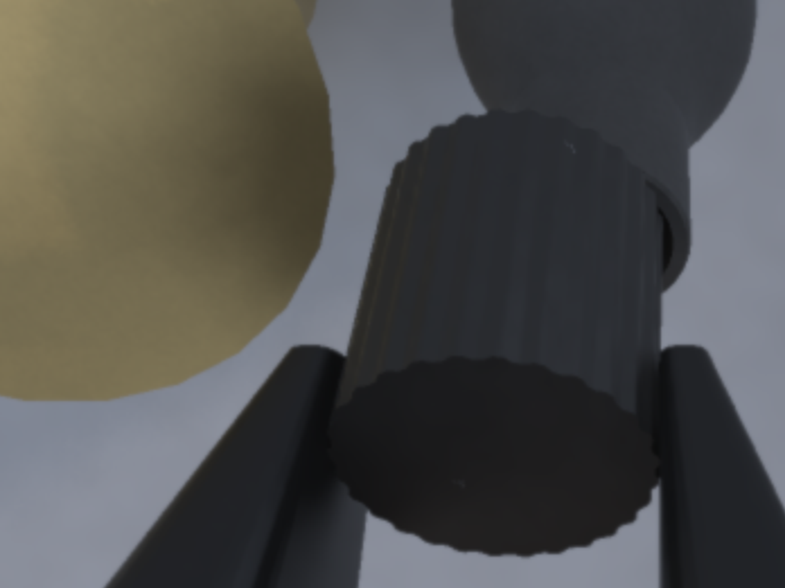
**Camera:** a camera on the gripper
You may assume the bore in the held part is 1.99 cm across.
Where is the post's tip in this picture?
(591, 244)
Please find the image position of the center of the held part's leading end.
(524, 229)
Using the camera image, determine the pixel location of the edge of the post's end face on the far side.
(583, 316)
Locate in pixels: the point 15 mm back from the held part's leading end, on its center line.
(509, 353)
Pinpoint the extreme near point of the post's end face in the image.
(601, 161)
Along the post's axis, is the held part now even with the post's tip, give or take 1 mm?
yes
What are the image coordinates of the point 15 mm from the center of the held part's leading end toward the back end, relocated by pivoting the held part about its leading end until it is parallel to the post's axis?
(510, 350)
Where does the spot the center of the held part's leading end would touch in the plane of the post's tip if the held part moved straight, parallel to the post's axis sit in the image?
(525, 223)
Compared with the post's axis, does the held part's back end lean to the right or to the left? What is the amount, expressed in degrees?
0 deg
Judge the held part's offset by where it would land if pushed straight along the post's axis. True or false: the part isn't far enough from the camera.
True
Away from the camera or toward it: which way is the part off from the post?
toward
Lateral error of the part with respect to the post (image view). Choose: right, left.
Left
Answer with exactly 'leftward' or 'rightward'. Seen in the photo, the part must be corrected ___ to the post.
rightward
